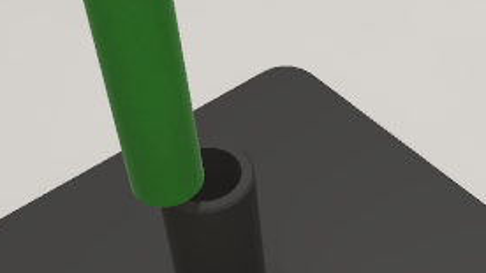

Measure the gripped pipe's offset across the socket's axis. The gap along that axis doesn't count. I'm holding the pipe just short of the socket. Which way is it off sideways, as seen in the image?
Left.
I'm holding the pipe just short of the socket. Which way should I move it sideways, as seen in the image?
Right.
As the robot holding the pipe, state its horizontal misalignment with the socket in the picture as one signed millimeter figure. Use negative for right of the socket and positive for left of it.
+5 mm
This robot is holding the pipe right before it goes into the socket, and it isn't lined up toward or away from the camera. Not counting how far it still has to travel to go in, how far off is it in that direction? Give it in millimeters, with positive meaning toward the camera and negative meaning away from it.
+3 mm
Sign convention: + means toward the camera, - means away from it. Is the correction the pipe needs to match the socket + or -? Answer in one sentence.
The correction is -.
